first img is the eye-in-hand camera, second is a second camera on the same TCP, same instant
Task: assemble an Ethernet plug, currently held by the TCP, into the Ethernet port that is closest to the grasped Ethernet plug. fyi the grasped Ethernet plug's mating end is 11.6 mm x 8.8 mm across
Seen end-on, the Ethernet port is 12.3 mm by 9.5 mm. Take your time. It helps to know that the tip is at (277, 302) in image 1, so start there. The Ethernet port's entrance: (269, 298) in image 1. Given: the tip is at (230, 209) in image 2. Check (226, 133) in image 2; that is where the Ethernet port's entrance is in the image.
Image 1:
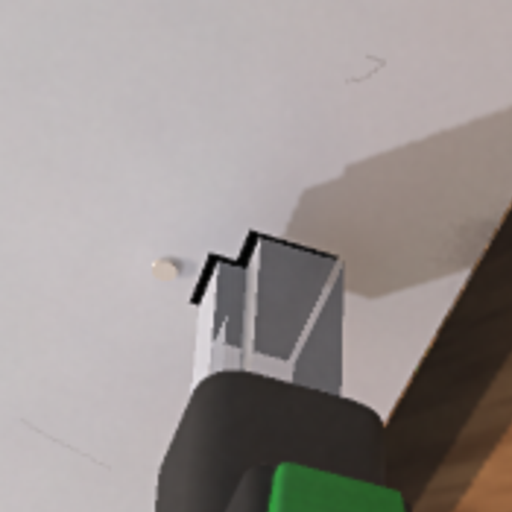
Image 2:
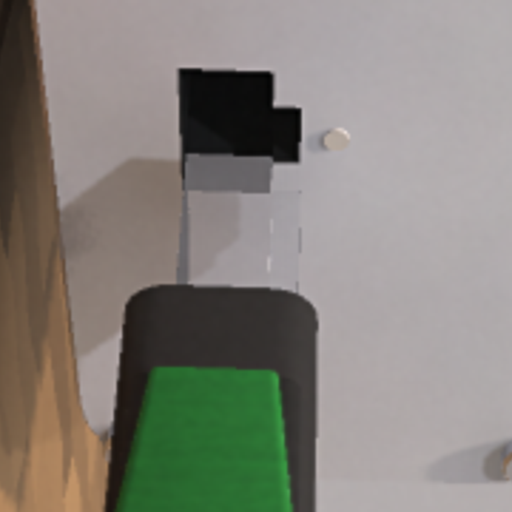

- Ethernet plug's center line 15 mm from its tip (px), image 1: (269, 448)
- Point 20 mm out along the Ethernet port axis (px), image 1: (258, 488)
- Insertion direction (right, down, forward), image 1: [0.00, -0.81, 0.58]
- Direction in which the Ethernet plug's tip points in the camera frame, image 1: [0.00, -0.81, 0.58]
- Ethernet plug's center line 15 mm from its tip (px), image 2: (222, 351)
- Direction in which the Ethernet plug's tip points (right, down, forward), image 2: [0.00, -0.81, 0.58]
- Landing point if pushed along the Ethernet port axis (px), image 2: (232, 171)
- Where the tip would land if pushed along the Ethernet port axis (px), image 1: (279, 262)
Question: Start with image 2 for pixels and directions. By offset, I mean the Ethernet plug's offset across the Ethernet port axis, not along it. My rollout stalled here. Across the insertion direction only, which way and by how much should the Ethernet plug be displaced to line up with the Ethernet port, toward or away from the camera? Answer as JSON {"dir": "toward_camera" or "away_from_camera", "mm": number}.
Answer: {"dir": "toward_camera", "mm": 3.9}
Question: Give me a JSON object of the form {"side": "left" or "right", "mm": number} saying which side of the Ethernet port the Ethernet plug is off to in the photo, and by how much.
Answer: {"side": "right", "mm": 0.6}
